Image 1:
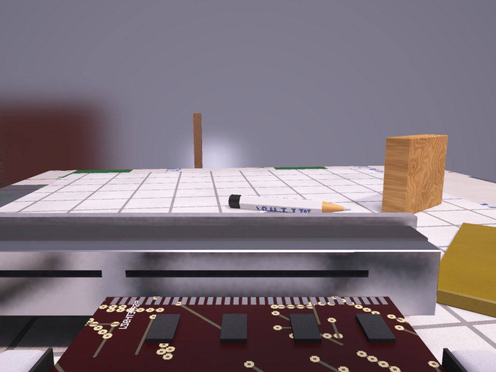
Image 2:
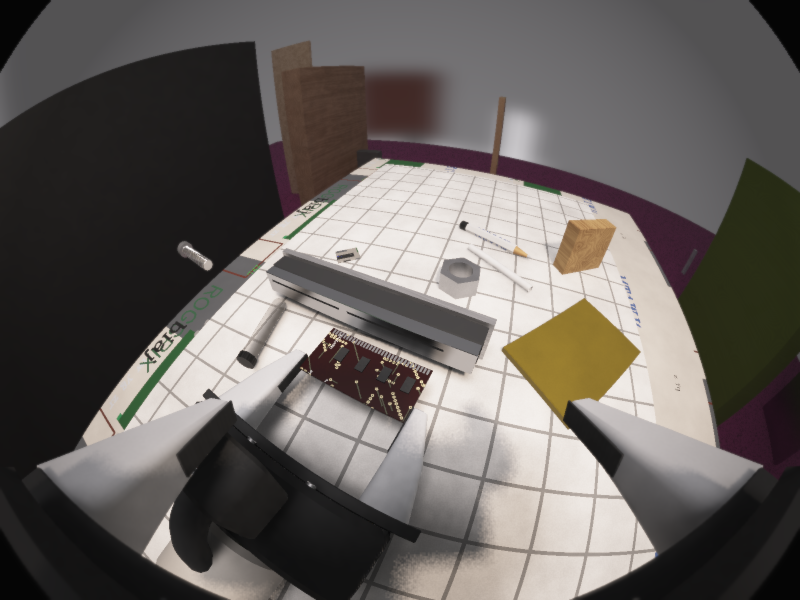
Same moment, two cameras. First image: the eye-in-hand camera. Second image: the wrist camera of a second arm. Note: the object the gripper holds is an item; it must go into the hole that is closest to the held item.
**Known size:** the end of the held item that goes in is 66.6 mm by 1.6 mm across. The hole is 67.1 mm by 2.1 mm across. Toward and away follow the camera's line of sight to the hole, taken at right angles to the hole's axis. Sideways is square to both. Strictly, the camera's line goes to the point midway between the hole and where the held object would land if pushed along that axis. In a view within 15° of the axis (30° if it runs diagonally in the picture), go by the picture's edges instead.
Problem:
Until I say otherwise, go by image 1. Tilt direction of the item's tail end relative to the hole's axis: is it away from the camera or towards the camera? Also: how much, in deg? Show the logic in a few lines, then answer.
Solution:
Leading end at [247, 299]
20 mm back along its center line: [247, 350]
If it were straight, that would be at [247, 349]
The difference has a component of 0.2 px away from the camera
At about 4.86 px/mm, that's 0.2 / 4.86 = 0.0 mm
Its tail end leans asin(0.0 / 20) = 0° that way
=> 0 deg
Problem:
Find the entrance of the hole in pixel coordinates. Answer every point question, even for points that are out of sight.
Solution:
[247, 273]
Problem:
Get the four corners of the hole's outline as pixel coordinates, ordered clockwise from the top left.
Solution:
[127, 270], [365, 270], [365, 277], [128, 277]
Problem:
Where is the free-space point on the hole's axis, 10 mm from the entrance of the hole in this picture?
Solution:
[246, 289]
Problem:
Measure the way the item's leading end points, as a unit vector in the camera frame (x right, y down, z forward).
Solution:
[0.00, -0.18, 0.98]
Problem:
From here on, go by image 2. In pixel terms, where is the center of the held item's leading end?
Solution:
[379, 348]
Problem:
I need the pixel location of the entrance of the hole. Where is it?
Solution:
[392, 330]
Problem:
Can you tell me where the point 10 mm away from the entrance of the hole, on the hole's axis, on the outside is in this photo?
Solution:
[383, 342]
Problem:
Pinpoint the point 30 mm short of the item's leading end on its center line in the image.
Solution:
[351, 389]
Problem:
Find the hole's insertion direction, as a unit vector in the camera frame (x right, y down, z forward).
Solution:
[0.46, -0.62, 0.64]
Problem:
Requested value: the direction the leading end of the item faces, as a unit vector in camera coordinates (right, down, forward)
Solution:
[0.46, -0.62, 0.63]
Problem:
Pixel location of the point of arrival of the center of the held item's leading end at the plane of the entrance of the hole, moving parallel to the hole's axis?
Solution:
[392, 330]
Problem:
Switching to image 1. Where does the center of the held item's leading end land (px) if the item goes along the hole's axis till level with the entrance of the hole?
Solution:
[247, 273]
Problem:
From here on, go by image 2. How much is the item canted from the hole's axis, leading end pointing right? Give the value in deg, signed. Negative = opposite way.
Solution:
0
